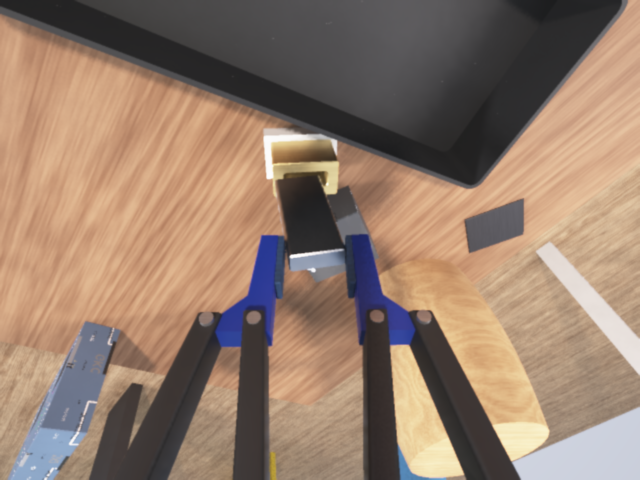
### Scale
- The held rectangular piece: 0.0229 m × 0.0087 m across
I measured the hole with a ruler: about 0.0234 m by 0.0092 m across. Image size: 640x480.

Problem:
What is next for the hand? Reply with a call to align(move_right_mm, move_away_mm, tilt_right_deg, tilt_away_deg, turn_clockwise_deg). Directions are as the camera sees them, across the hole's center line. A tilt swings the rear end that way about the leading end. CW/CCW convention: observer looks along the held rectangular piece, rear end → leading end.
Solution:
align(4.6, 4.1, -3, 0, 2)
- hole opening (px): [305, 180]
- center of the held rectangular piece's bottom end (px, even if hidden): [297, 184]
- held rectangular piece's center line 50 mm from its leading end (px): [315, 250]
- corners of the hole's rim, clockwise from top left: [283, 173], [327, 171], [327, 186], [284, 188]
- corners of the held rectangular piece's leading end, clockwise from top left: [275, 179], [318, 175], [318, 188], [276, 192]
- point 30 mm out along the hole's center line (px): [312, 214]
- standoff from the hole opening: 0.87 cm
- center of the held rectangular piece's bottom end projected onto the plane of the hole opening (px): [296, 174]
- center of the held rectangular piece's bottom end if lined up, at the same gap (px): [307, 189]
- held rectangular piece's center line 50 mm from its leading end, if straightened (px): [308, 251]
